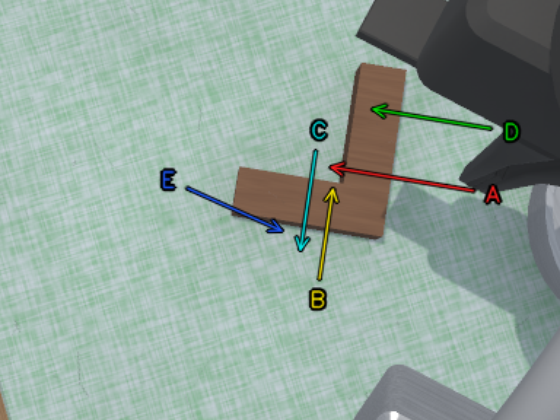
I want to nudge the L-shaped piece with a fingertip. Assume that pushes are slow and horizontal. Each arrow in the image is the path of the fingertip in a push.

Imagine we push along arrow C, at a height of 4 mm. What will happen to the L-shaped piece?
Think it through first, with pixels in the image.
The push goes from (315, 150) to (300, 249).
In the image, it goes mostly down.
The center of mass is at (337, 170).
The push's line passes left of the center of mass.
Pushing down, left of the center of mass, turns it counterclockwise.
Answer: It slides, and turns counterclockwise by about 15° (seen from above).
